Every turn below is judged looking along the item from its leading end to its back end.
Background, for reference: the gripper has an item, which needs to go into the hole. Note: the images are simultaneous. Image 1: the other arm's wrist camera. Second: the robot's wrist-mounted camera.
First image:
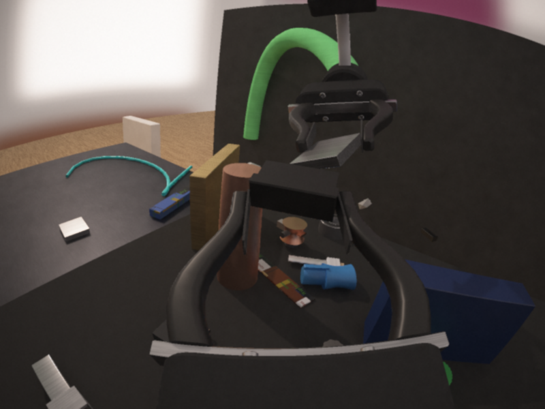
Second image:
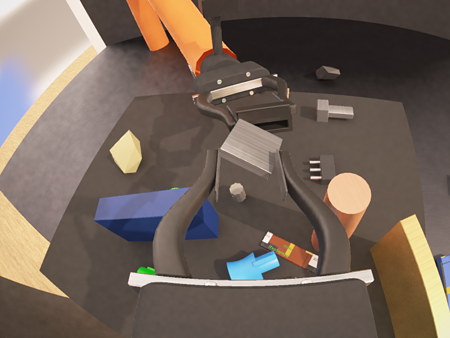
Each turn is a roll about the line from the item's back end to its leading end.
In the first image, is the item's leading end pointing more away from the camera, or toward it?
Toward

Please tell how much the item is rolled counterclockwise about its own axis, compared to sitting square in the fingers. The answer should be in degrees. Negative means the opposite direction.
16.2
